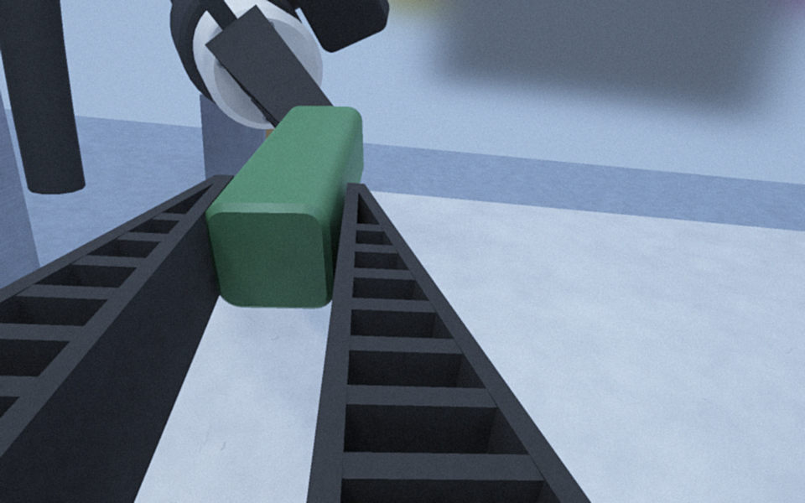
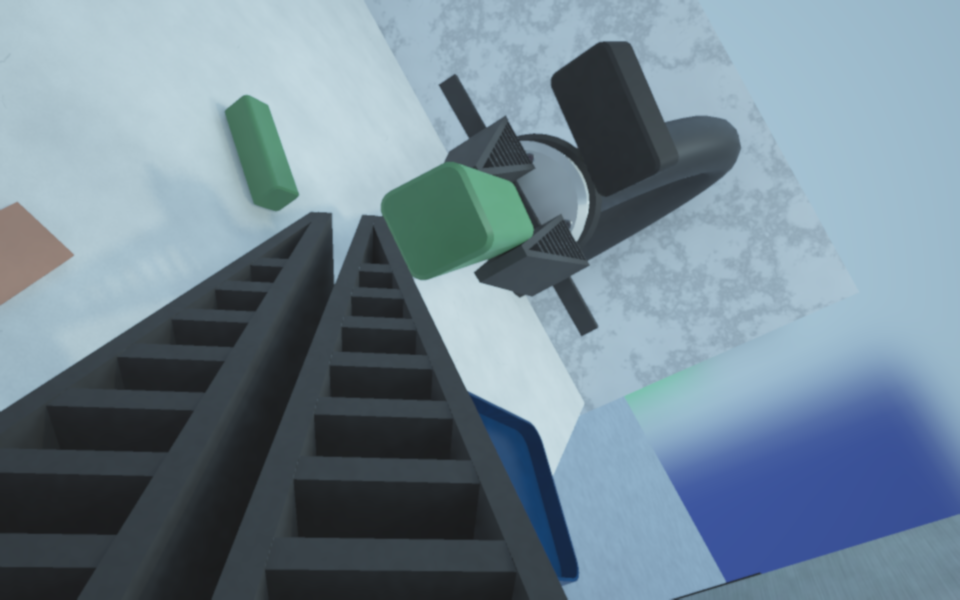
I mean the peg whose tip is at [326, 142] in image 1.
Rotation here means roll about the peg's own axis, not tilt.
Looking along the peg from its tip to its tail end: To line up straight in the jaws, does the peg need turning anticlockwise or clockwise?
Anticlockwise
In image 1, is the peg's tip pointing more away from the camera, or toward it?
Away
